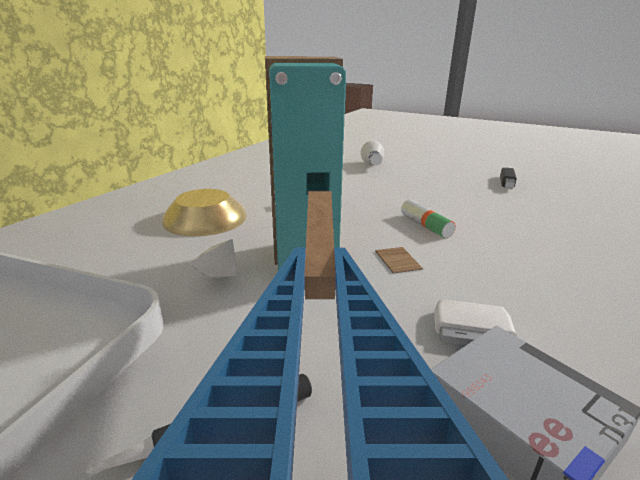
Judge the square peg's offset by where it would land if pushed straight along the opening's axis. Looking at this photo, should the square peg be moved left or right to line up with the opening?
It should be moved right.
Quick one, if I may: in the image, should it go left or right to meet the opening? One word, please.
right
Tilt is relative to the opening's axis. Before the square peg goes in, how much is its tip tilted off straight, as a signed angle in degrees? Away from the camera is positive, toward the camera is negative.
-5°
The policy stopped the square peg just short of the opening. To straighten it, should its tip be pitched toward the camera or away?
Its tip should be pitched away from the camera.
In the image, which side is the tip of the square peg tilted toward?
Right
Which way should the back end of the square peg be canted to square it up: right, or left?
It should be canted right.
